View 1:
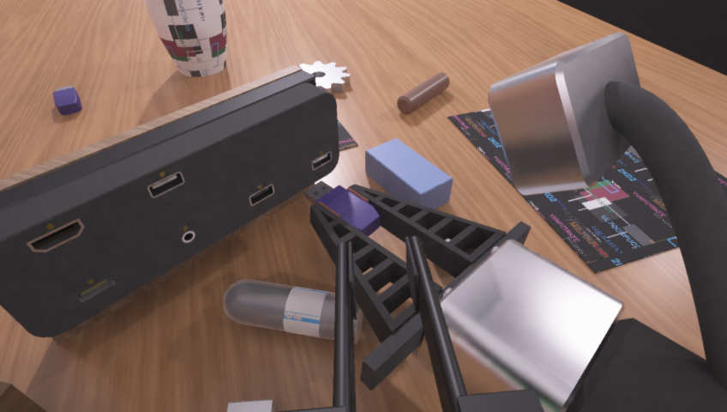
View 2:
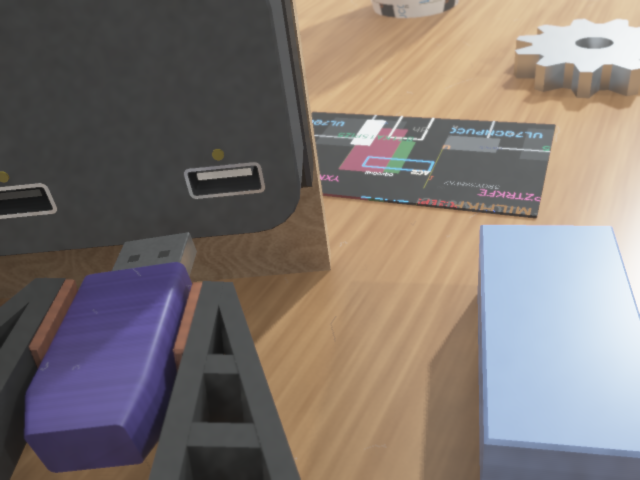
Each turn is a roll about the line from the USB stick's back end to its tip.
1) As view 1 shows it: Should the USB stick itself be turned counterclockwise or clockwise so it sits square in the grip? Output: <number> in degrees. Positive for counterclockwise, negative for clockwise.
-12

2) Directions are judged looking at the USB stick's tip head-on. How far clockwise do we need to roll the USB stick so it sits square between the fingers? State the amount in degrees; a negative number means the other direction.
-12

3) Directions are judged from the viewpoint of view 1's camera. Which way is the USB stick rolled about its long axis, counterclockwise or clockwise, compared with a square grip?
Counterclockwise

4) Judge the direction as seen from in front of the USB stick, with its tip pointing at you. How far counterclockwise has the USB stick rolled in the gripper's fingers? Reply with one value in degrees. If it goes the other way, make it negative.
-12
